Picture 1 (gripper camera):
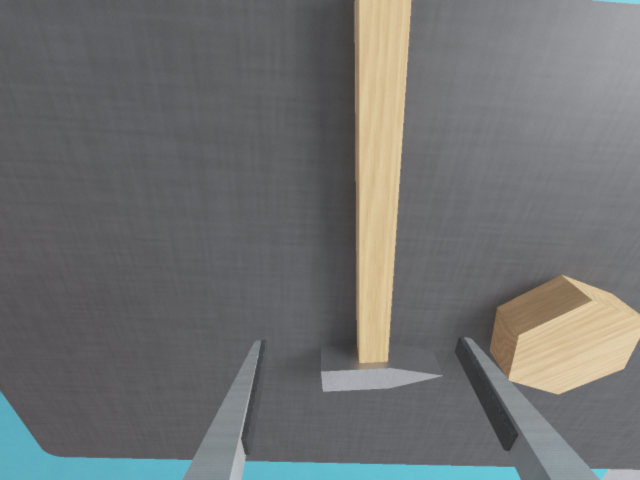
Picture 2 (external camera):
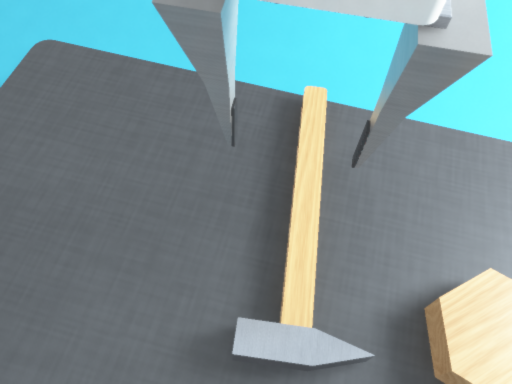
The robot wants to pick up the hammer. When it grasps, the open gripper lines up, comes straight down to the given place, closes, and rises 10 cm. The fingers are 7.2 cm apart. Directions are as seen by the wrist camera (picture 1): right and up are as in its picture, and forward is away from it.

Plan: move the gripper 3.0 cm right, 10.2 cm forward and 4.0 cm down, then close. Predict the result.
It's held firmly, and lifts cleanly.

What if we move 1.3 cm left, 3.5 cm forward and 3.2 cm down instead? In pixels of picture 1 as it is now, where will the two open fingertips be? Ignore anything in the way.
(254, 384) and (398, 382)

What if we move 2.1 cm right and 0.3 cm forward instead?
(323, 343) and (506, 340)

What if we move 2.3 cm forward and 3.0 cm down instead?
(276, 392) and (433, 390)

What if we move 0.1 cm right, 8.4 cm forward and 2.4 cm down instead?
(291, 337) and (399, 335)

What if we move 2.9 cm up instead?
(267, 269) and (456, 267)

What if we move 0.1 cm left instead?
(265, 346) and (453, 343)

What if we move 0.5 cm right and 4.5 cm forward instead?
(292, 316) and (426, 314)

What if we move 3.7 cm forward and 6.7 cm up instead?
(280, 187) and (423, 185)
